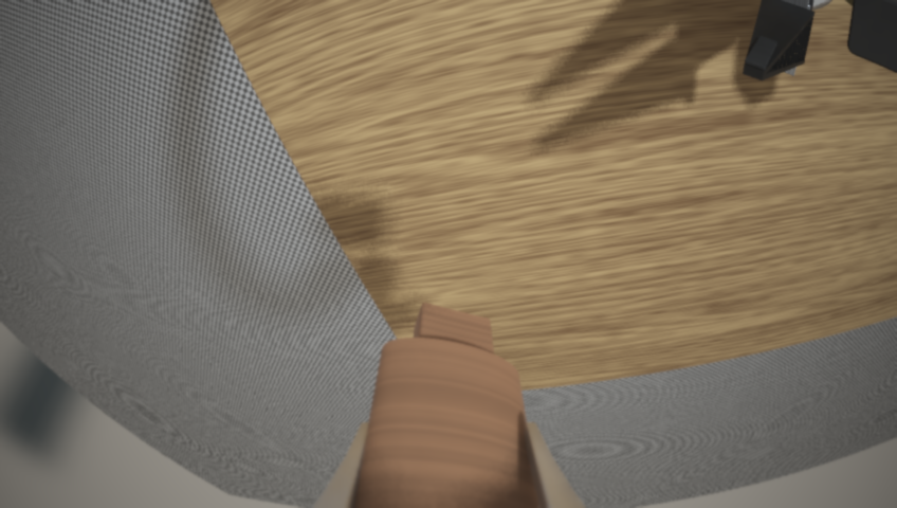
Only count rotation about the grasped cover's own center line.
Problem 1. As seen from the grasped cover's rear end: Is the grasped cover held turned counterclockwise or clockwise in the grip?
clockwise
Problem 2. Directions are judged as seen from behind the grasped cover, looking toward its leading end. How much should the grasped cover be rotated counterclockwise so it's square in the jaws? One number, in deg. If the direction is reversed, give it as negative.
17
